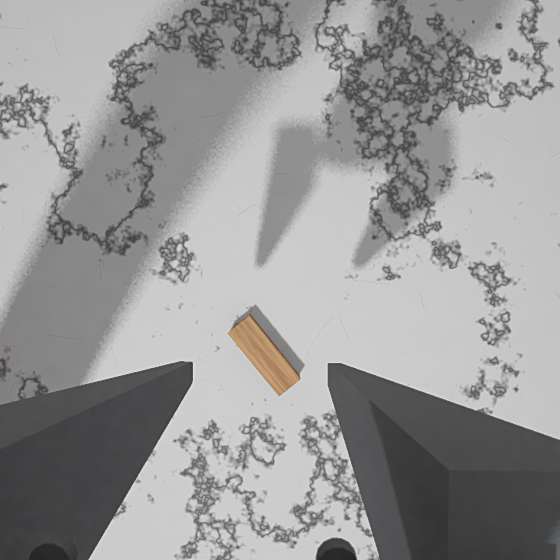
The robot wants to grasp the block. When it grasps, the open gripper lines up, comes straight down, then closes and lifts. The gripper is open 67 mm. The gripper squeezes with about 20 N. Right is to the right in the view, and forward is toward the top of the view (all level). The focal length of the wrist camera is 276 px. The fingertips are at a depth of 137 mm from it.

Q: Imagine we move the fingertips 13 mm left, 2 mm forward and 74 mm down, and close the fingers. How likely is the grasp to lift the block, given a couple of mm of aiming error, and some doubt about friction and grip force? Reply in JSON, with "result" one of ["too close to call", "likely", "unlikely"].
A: {"result": "likely"}

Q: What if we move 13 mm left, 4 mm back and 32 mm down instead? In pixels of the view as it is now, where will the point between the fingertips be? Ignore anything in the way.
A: (243, 361)

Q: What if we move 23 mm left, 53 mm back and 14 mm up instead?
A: (207, 499)
